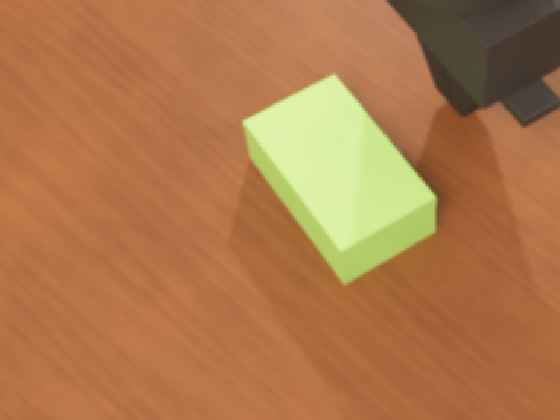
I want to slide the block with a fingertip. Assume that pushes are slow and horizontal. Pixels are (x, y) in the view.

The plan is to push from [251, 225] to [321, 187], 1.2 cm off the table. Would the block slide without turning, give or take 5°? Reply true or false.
true
